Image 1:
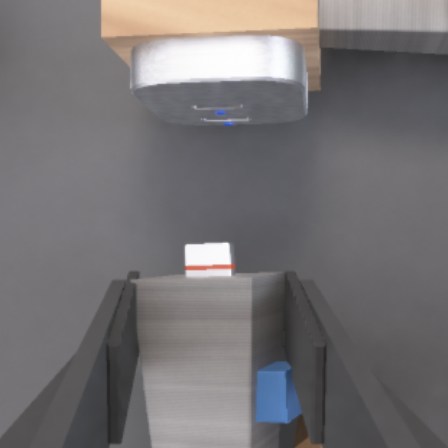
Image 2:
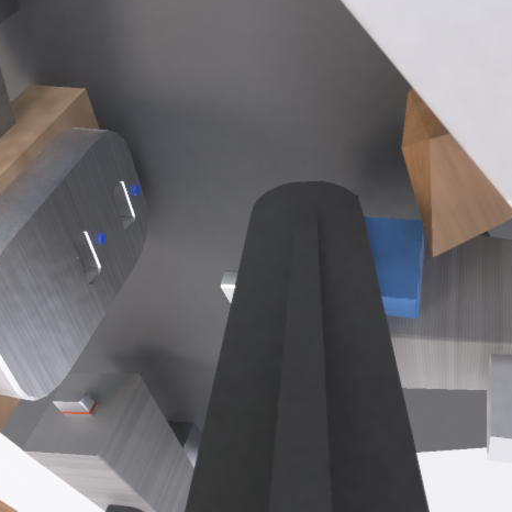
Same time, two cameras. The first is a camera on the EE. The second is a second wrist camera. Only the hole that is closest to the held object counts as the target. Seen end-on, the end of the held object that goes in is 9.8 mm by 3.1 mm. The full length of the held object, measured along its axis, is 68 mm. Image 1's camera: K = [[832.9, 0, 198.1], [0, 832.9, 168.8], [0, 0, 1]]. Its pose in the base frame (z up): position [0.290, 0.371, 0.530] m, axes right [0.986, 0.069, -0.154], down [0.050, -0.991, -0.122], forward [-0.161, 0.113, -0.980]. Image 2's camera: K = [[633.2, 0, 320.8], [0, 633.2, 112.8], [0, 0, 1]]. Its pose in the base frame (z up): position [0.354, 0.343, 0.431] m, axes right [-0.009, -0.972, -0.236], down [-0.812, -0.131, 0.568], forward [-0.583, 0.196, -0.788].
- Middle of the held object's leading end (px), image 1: (208, 243)
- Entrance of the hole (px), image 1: (217, 107)
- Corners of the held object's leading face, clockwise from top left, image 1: (184, 244), (228, 242), (233, 242), (190, 244)
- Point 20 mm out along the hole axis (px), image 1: (217, 205)
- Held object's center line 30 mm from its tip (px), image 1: (215, 397)
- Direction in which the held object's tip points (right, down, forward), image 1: [-0.04, -1.00, 0.09]
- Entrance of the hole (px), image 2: (87, 258)
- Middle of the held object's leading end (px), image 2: (229, 290)
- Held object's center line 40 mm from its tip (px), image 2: (469, 312)
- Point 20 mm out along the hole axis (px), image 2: (189, 272)
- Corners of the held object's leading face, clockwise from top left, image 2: (224, 270), (238, 294), (234, 310), (220, 286)
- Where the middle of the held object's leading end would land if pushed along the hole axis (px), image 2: (86, 269)
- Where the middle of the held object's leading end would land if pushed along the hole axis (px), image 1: (208, 106)
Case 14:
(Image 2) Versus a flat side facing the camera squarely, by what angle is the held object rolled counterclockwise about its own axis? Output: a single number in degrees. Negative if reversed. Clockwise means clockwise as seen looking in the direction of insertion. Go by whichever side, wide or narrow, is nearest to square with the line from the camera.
-24
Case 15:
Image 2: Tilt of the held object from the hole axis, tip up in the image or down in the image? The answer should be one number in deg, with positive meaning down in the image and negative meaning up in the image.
3
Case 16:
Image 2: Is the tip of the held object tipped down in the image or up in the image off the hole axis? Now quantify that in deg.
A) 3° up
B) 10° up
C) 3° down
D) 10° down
C
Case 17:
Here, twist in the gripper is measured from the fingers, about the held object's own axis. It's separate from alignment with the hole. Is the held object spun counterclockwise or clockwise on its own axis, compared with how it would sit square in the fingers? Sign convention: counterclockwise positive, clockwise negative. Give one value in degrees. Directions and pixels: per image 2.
23
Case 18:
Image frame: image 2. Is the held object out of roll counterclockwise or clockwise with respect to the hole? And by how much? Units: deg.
Counterclockwise, 14°
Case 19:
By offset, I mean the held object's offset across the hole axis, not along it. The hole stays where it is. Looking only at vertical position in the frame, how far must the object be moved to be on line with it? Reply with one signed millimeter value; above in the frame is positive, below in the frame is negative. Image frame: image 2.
+2.0 mm
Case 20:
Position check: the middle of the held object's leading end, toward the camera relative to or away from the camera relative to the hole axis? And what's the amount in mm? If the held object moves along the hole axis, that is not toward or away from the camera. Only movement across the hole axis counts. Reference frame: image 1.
Toward, 1.0 mm
